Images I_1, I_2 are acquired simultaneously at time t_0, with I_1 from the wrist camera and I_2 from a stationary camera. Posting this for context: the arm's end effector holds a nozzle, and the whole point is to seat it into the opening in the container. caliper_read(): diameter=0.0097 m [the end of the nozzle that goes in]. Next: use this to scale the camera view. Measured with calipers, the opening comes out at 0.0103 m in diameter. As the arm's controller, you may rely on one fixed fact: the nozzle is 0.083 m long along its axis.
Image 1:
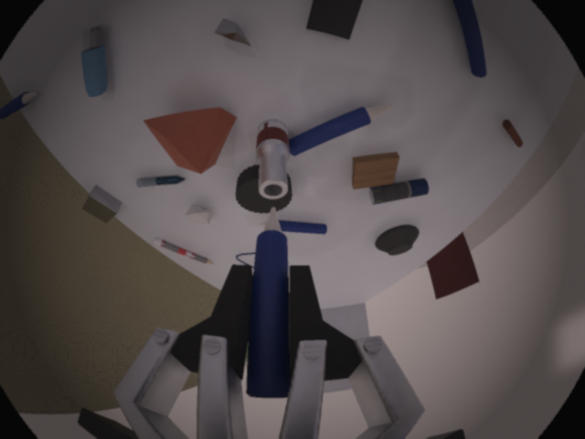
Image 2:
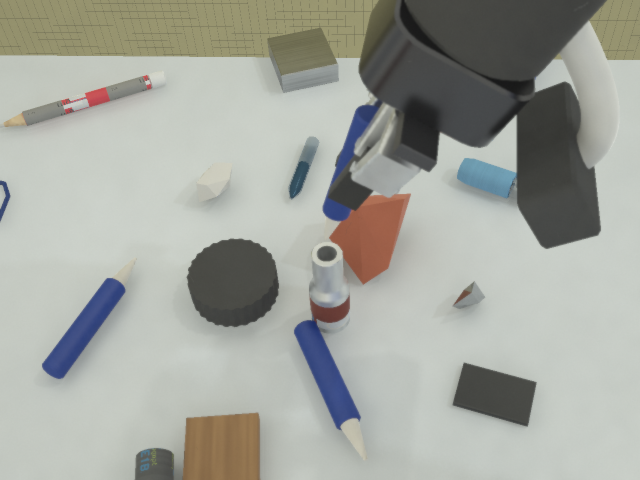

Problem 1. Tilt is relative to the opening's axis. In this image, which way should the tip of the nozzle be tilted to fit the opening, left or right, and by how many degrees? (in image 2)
Right, 15 degrees
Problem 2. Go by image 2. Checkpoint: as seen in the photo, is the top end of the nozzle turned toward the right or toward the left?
right
